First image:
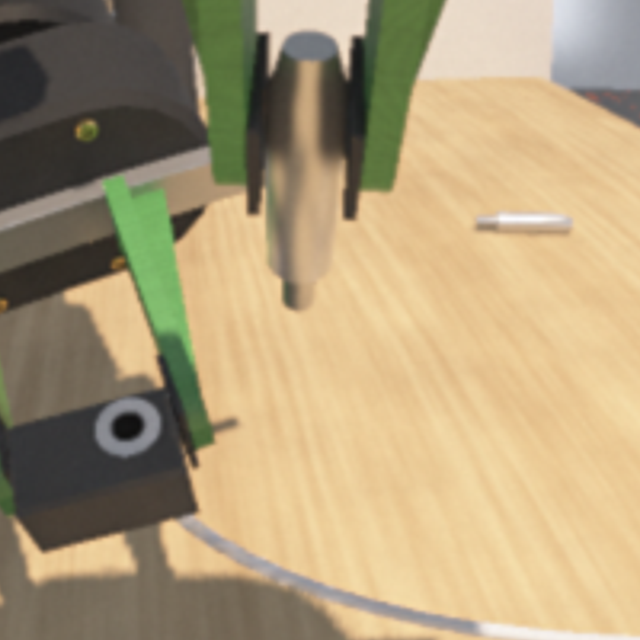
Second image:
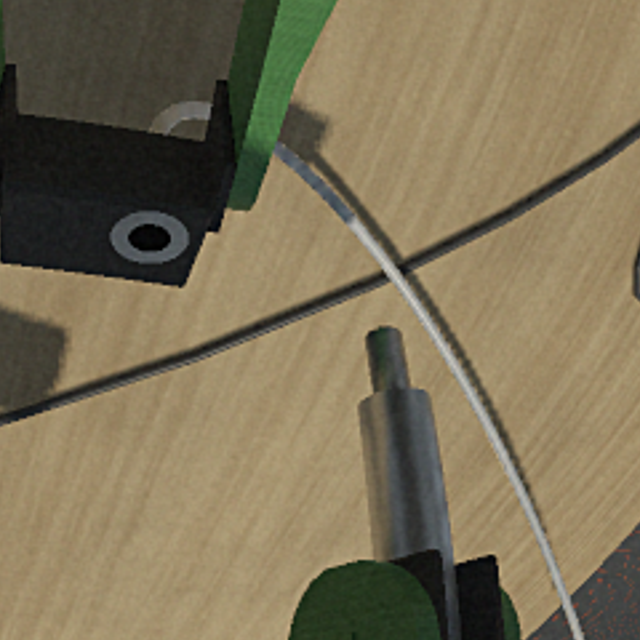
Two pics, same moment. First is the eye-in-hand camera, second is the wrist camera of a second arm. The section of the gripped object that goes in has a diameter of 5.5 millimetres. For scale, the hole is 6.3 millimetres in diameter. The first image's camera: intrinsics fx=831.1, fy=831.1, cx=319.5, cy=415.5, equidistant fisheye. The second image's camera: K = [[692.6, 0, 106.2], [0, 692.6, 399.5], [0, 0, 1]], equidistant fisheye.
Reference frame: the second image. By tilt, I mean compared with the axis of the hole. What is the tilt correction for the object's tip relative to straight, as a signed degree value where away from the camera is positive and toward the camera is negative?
+4°

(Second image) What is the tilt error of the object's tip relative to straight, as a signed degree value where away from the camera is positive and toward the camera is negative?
-4°
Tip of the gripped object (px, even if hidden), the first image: x=297, y=301
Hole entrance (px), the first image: x=127, y=426
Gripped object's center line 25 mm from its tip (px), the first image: x=302, y=193
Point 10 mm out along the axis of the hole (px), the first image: x=115, y=394
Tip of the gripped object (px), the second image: x=382, y=332
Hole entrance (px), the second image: x=149, y=238
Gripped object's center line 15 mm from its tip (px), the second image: x=398, y=432
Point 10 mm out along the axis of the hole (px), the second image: x=148, y=292
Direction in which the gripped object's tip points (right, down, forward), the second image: [0.02, -0.91, 0.42]
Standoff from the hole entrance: 14.8 mm
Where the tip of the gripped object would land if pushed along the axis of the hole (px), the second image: x=366, y=251
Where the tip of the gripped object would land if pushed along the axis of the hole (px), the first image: x=300, y=354

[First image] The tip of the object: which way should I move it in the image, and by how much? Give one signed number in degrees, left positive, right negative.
-2°

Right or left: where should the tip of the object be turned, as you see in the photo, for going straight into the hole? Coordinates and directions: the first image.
right
